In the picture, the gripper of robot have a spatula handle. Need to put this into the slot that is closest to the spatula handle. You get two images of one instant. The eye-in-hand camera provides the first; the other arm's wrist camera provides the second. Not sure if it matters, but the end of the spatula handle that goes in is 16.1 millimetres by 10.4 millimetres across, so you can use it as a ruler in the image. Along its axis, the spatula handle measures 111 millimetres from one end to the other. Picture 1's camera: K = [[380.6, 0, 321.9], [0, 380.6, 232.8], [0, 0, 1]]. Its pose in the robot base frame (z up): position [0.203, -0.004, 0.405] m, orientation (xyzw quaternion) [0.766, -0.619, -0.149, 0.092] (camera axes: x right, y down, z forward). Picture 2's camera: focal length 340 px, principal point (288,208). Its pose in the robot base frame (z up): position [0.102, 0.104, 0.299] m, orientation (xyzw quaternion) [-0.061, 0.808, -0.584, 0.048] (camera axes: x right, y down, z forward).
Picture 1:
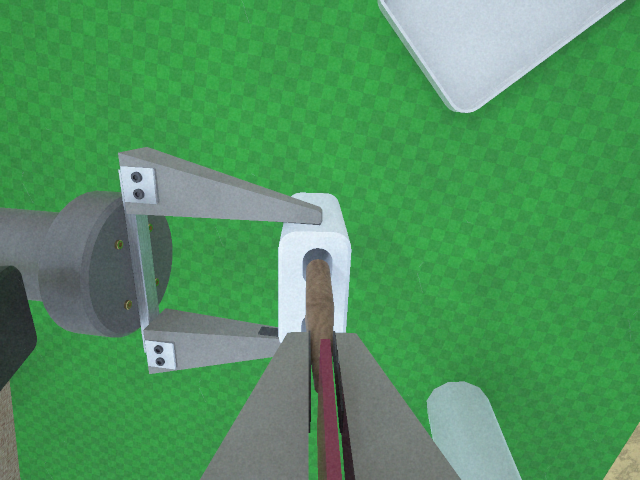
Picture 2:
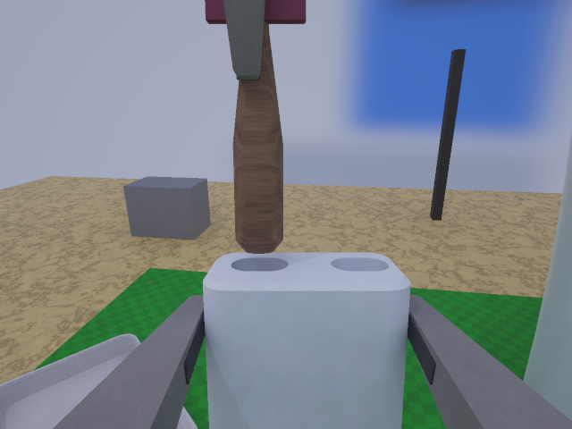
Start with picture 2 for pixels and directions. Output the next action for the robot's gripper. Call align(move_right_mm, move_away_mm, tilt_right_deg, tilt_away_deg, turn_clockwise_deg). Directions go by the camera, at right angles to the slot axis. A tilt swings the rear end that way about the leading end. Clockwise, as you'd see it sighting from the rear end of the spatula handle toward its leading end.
align(0.0, 0.0, 0, 0, 0)
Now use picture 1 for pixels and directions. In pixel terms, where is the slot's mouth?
(317,267)
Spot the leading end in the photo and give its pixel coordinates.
(317,272)
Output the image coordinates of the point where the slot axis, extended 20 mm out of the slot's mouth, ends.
(318,287)
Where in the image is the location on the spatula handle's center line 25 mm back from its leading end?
(318,299)
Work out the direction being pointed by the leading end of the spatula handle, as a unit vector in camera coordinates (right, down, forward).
[-0.03, -0.34, 0.94]
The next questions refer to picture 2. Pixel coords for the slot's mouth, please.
(259,264)
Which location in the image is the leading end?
(259,250)
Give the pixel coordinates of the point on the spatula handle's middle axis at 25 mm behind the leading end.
(258,176)
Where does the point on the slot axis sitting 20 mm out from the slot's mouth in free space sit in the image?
(258,206)
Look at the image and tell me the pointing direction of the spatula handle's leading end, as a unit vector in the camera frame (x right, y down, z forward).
[0.00, 0.99, 0.17]
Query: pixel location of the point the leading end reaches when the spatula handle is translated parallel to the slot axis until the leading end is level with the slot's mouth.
(259,264)
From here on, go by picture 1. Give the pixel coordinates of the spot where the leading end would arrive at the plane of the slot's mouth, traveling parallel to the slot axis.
(317,267)
